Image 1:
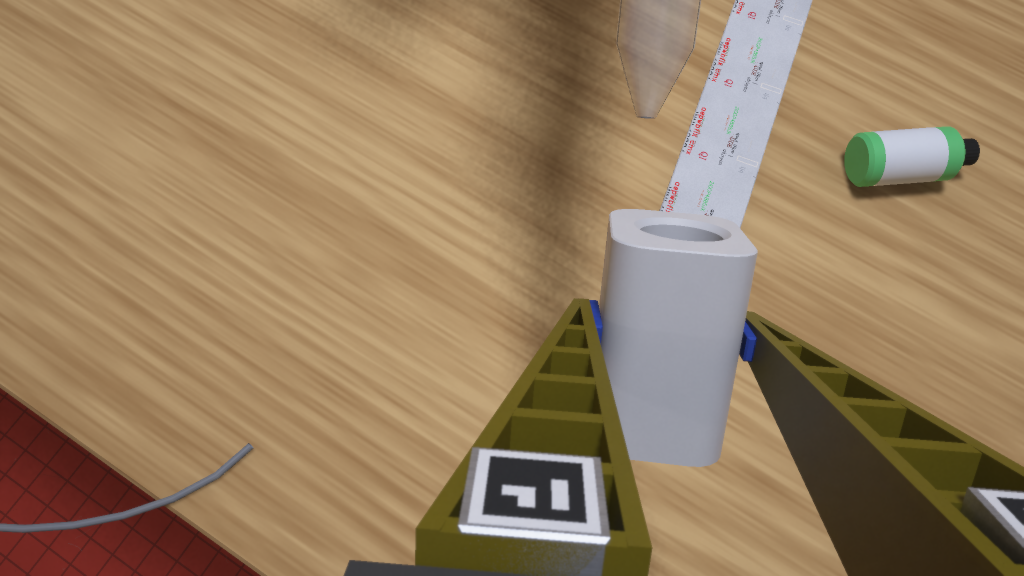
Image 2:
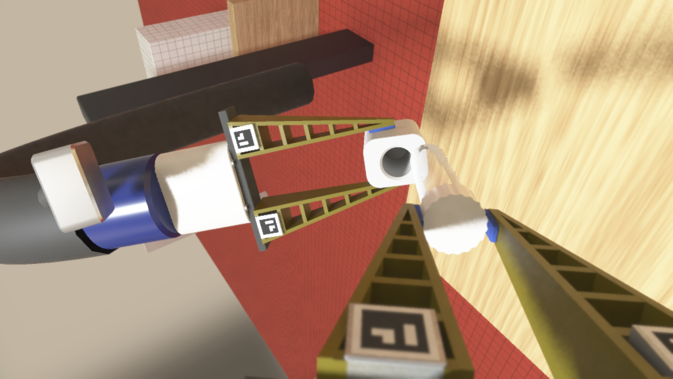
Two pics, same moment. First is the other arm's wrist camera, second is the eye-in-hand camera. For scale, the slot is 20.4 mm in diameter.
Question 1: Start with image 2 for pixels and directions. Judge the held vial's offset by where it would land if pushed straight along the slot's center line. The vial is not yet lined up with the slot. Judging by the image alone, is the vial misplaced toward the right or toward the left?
Toward the right

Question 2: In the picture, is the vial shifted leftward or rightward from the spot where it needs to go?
It's shifted rightward.

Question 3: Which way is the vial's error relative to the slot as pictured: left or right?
Right

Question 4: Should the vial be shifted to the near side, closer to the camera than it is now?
No

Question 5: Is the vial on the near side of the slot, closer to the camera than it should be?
Yes

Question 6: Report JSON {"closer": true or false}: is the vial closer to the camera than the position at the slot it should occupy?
{"closer": true}
